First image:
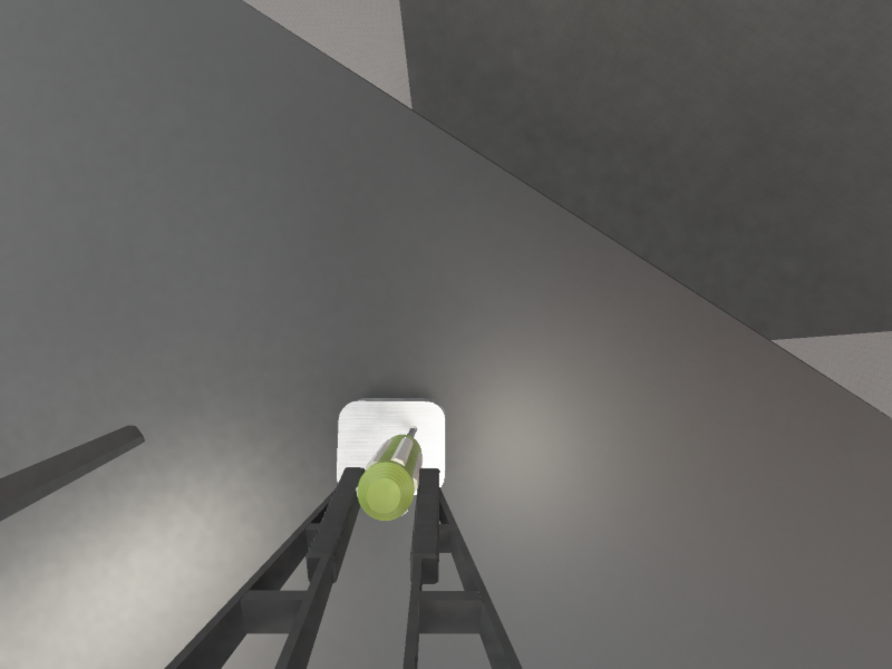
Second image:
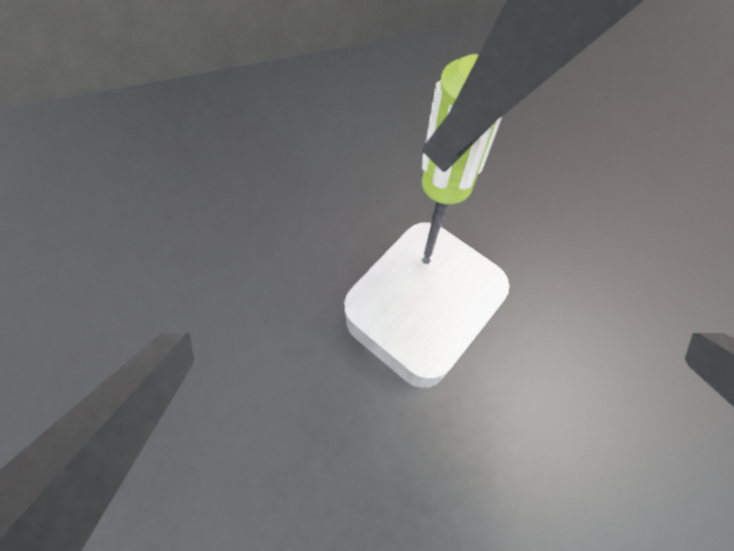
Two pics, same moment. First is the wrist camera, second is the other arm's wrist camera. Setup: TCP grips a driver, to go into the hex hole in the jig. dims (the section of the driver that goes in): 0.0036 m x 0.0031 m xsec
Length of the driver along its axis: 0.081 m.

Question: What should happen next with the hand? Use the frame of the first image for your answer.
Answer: It's lined up and straight, so slide it straight in.
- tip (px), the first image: (412, 431)
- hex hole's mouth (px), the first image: (413, 429)
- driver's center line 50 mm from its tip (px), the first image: (399, 460)
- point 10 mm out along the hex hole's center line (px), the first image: (411, 433)
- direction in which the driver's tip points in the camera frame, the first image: [-0.01, 0.09, 1.00]
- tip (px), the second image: (427, 254)
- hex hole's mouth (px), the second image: (426, 260)
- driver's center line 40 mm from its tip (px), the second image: (445, 189)
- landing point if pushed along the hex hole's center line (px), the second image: (426, 260)
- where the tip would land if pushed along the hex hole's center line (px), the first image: (413, 429)
